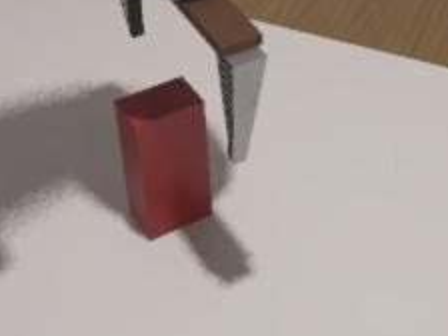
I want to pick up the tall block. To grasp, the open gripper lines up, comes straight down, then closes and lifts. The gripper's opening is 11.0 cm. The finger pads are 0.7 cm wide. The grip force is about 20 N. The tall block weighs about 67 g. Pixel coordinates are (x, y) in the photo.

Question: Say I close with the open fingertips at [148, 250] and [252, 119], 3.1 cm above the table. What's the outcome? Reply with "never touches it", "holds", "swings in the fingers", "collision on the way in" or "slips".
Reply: slips
